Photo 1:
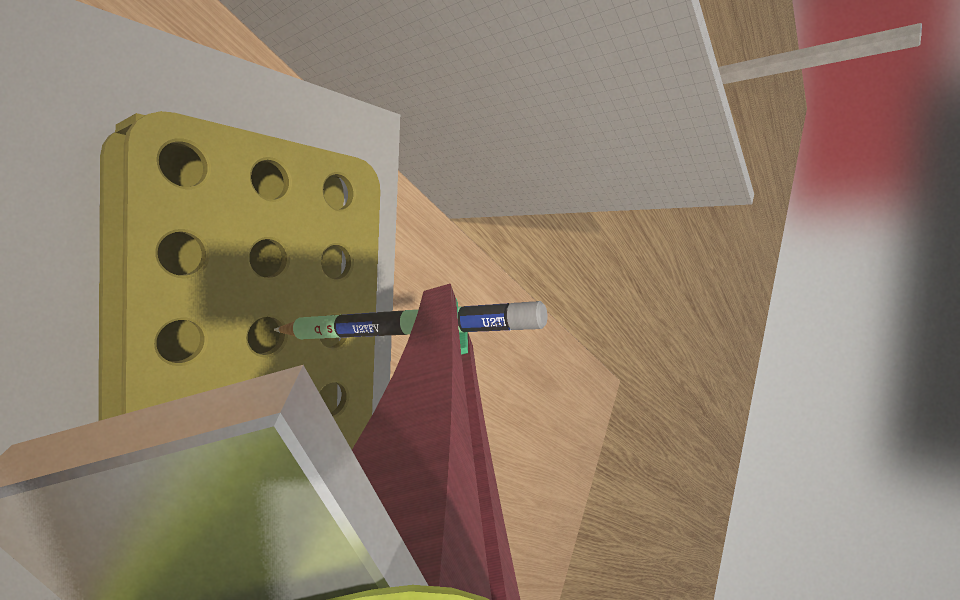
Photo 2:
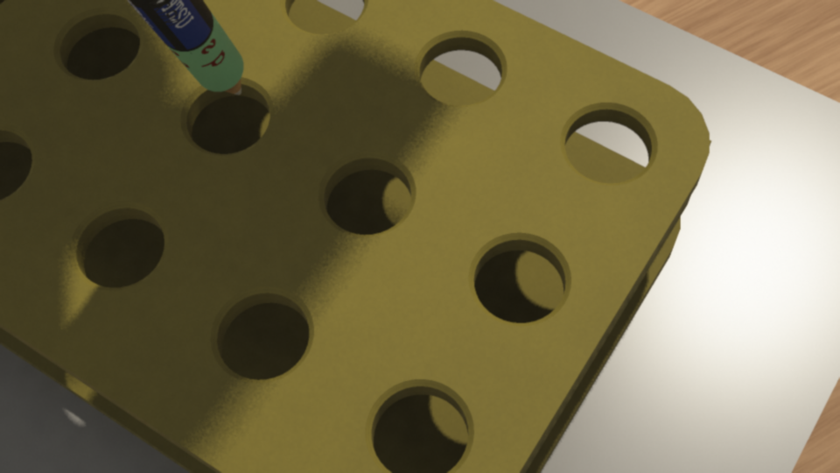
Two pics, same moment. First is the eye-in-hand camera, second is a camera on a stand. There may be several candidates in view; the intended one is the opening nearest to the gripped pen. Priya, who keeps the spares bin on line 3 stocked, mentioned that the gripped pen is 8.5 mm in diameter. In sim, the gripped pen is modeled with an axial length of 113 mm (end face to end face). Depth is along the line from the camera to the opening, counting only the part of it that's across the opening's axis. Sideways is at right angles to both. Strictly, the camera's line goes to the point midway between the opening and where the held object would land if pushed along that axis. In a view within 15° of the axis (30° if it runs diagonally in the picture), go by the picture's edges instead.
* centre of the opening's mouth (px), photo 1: (267, 336)
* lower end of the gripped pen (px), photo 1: (274, 329)
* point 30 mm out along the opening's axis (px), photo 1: (305, 345)
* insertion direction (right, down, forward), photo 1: [-0.76, -0.07, 0.65]
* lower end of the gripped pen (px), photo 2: (238, 92)
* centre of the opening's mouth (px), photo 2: (227, 115)
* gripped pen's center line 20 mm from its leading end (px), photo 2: (210, 56)
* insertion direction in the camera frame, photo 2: [0.04, 0.44, 0.89]
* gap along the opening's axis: 8.6 mm
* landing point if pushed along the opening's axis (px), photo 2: (247, 118)
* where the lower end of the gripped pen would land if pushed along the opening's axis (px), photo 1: (264, 327)

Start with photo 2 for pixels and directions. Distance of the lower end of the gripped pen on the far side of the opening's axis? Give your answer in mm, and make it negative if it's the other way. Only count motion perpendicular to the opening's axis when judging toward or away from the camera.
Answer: -2.0

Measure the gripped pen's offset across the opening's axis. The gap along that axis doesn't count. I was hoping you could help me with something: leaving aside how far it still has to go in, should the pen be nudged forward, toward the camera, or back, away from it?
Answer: back

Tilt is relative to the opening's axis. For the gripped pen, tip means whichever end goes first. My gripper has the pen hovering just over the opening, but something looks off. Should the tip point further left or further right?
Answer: Further left.

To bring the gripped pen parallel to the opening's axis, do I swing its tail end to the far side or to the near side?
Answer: far side

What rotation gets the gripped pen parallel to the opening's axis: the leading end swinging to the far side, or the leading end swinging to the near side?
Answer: near side

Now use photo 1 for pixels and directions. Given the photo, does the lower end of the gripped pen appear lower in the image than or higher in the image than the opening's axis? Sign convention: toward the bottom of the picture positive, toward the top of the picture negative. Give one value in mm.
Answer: -3.1

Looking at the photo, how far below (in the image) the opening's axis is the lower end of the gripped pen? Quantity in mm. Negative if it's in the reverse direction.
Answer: -3.1
